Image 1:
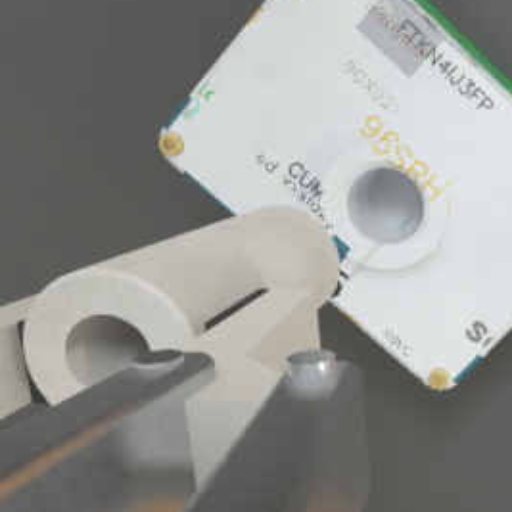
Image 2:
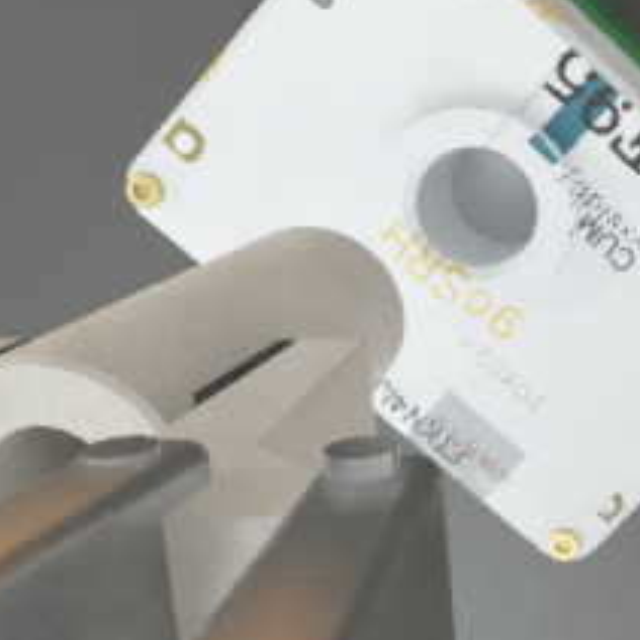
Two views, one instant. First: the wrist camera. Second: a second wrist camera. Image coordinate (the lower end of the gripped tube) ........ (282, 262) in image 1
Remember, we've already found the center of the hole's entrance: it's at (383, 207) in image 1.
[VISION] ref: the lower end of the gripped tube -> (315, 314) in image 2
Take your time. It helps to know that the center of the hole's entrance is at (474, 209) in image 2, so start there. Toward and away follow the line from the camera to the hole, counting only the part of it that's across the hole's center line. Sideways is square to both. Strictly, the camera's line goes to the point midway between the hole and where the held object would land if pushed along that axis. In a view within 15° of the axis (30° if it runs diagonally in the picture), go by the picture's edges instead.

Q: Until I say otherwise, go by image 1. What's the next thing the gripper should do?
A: It's lined up and straight, so slide it straight in.
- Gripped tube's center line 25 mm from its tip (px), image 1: (226, 292)
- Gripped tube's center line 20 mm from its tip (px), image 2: (248, 358)
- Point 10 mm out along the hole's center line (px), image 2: (460, 218)
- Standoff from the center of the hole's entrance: 80.0 mm
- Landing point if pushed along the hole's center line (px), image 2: (474, 210)
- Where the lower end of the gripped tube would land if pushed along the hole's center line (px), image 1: (383, 206)
